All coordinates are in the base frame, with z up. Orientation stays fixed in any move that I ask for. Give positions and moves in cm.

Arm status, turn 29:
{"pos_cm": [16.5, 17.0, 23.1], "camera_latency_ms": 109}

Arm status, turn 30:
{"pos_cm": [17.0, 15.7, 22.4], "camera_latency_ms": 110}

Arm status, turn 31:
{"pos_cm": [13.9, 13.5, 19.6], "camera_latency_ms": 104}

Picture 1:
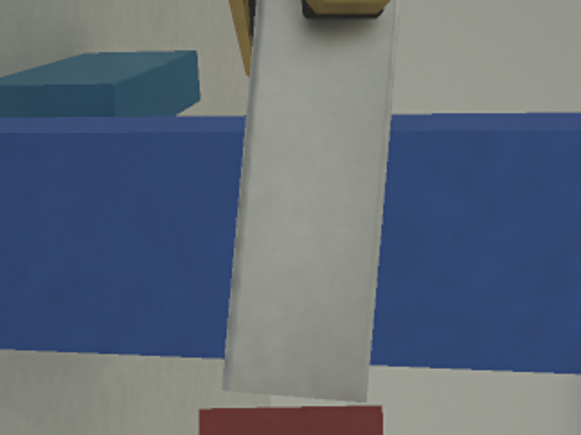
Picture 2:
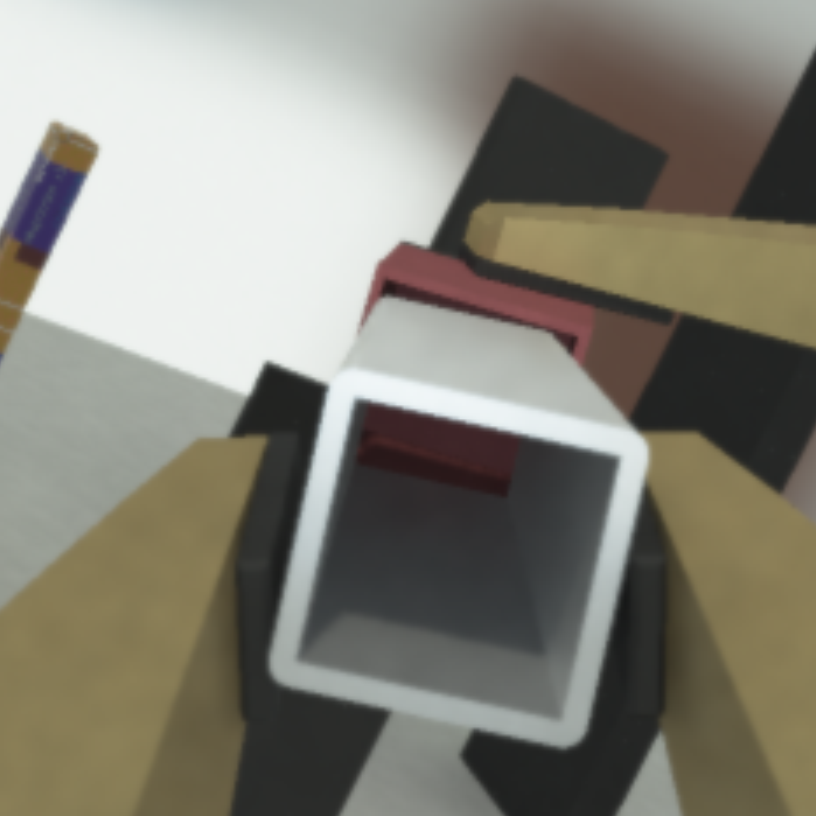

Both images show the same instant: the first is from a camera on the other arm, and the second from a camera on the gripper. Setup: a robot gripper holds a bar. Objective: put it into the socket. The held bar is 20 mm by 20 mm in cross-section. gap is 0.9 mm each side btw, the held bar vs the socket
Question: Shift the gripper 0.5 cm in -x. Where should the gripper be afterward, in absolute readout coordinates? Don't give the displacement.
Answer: [13.4, 13.5, 19.6]
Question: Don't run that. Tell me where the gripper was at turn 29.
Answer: [16.5, 17.0, 23.1]
